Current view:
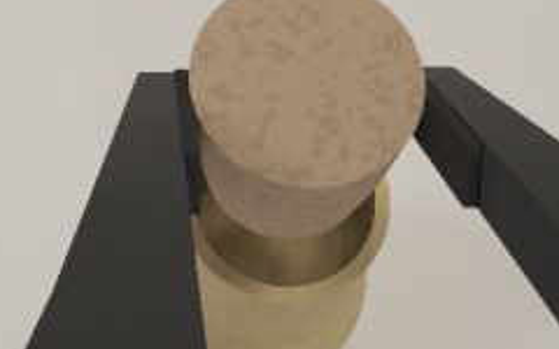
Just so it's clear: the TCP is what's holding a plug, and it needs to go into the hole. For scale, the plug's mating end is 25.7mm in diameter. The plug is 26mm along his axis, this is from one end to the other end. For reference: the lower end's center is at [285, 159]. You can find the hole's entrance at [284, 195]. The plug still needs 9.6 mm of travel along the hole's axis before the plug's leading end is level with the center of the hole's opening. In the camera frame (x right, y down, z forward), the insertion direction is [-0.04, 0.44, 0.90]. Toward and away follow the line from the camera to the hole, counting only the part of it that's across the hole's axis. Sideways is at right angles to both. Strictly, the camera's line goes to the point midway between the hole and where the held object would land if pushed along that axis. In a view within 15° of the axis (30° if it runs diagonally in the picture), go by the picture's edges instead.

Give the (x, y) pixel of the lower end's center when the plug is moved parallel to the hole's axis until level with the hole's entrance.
[277, 182]
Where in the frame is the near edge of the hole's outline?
[252, 279]
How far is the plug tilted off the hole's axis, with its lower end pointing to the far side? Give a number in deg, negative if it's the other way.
0
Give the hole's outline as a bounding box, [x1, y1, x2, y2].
[192, 111, 374, 286]
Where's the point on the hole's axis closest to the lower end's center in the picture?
[292, 173]
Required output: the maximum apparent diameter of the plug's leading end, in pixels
167 px
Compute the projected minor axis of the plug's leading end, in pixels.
152 px
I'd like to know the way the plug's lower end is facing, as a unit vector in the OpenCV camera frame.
[0.00, 0.46, 0.89]
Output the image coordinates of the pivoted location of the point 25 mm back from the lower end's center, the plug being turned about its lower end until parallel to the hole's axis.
[313, 83]
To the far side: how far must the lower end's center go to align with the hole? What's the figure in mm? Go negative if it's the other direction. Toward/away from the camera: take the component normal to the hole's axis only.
-1.5
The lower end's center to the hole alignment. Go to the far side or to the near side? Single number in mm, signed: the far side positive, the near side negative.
-1.5
